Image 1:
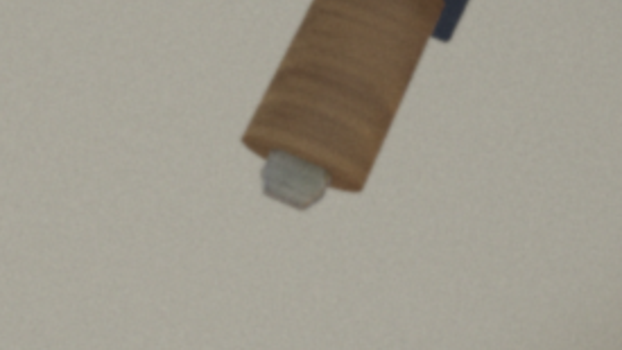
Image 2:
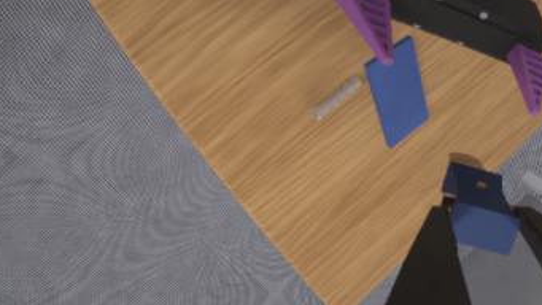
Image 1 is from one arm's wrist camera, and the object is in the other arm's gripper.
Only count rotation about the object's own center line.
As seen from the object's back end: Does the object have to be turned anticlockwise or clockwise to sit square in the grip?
anticlockwise
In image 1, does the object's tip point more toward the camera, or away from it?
toward
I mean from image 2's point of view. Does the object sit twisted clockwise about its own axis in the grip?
yes
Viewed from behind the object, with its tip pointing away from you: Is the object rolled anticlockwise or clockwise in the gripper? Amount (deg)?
15° clockwise
